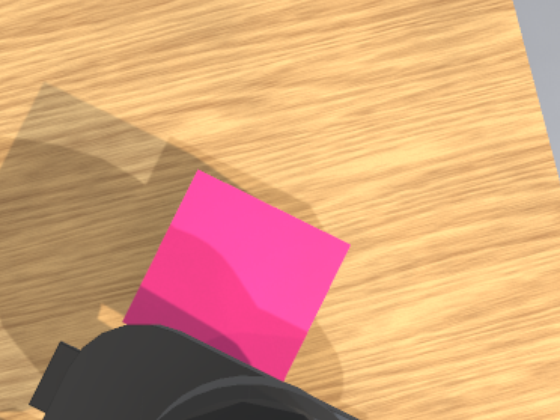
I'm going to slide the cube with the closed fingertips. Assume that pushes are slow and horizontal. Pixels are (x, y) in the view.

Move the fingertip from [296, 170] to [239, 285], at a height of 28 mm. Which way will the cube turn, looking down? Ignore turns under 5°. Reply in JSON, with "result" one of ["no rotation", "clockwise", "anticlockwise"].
{"result": "no rotation"}
